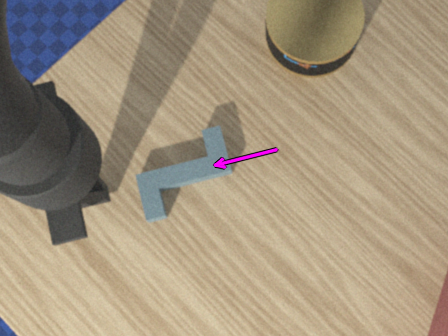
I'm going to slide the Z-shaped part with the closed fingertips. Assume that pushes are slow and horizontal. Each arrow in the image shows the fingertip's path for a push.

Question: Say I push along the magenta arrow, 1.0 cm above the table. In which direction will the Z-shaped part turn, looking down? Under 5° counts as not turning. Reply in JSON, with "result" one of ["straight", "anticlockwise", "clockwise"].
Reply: {"result": "straight"}
